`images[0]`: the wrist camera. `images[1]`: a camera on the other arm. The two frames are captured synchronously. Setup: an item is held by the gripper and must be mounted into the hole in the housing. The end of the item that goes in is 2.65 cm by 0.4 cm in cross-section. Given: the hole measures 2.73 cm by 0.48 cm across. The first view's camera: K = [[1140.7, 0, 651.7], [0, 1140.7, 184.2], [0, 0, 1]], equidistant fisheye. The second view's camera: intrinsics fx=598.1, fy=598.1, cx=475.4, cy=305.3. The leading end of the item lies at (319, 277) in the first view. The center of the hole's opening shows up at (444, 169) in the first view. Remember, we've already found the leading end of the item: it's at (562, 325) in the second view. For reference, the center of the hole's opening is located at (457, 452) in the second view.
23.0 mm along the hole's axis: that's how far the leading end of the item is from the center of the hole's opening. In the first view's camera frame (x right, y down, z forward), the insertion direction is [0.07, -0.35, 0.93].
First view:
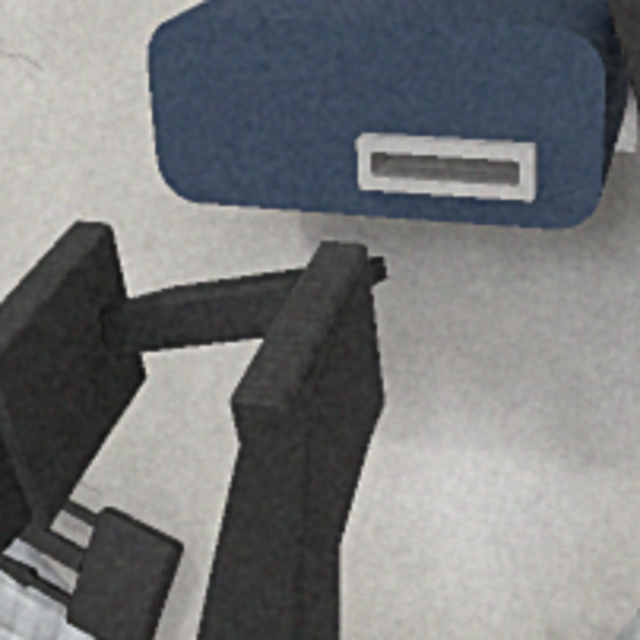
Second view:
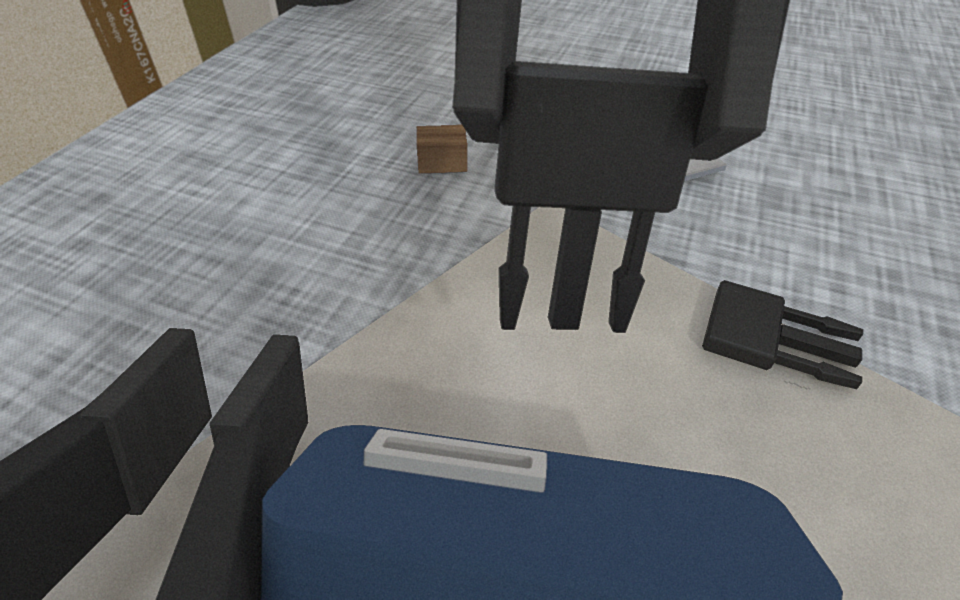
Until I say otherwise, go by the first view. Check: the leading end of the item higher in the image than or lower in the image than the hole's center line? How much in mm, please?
11.0 mm lower
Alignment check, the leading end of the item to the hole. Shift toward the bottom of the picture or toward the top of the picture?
Up
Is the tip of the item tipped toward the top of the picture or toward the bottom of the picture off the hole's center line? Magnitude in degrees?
18.1 degrees down
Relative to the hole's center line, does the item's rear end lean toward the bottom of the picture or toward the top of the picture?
Up
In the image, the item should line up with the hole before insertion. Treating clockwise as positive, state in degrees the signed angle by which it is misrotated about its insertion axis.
-12.6°
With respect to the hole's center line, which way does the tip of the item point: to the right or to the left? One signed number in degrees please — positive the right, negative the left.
0.7
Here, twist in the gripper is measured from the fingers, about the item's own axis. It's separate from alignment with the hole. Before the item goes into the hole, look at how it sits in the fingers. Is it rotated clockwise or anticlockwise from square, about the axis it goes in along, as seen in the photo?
It's rotated anticlockwise from square.
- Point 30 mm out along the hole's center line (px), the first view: (399, 235)
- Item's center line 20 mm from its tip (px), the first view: (272, 293)
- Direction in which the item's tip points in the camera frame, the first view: [0.07, -0.04, 1.00]
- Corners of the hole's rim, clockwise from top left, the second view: (388, 436), (532, 456), (531, 469), (381, 447)
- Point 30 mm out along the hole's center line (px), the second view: (472, 291)
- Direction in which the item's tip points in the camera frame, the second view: [-0.07, 0.85, 0.51]
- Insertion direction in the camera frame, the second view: [-0.09, 0.97, 0.22]
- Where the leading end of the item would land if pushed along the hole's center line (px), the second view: (548, 437)
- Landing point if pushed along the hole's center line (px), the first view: (359, 223)
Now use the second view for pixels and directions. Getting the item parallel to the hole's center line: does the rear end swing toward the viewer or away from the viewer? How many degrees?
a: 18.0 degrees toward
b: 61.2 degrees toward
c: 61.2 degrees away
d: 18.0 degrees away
d
